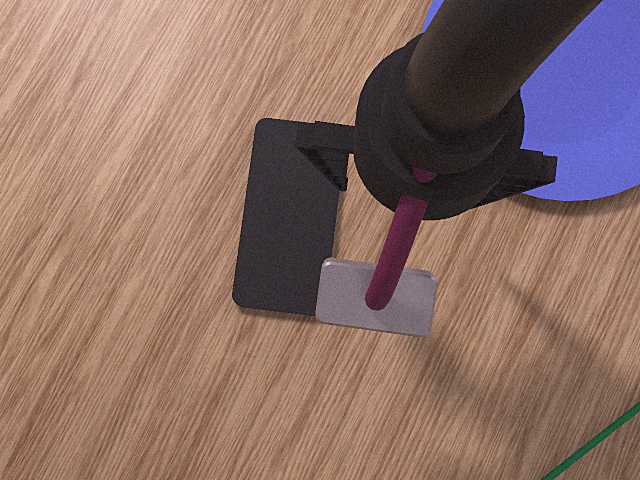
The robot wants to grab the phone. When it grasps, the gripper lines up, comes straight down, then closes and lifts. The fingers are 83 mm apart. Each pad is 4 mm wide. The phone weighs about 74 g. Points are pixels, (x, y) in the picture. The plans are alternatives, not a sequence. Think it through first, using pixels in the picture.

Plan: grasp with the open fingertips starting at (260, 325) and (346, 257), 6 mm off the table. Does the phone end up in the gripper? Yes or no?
Way in: clear.
The fingers overlap it by 3 mm from their tips.
They meet a corner or a slope.
That's too steep for friction to hold.
Answer: No

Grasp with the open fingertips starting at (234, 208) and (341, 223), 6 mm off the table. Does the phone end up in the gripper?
Way in: clear.
The fingers overlap it by 3 mm from their tips.
Width at the pads: 70 mm
Once gripped, the pads press on it head-on.
Weight: about 74 g
Center of mass: (290, 215), 1 mm horizontally from the middle of where it's gripped
The pads can hold that.
Answer: Yes.

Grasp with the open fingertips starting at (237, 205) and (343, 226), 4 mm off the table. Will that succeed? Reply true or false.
Way in: clear.
The fingers overlap it by 5 mm from their tips.
Width at the pads: 71 mm
Once gripped, the pads press on it head-on.
Weight: about 74 g
Center of mass: (290, 215), 3 mm horizontally from the middle of where it's gripped
The pads can hold that.
Answer: true

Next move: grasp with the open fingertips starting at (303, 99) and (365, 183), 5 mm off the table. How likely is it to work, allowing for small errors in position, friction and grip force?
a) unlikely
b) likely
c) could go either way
Way in: clear.
The fingers overlap it by 4 mm from their tips.
They meet a corner or a slope.
That's too steep for friction to hold.
Answer: a

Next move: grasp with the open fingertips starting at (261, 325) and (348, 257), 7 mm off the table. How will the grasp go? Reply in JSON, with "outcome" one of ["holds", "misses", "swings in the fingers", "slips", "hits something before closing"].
Way in: clear.
The fingers overlap it by 2 mm from their tips.
They meet a corner or a slope.
That's too steep for friction to hold.
Answer: {"outcome": "slips"}

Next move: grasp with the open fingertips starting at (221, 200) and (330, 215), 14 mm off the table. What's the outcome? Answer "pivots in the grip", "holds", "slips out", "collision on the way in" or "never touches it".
Way in: clear.
Between the pads: nothing. They close 5 mm short of it.
Answer: never touches it
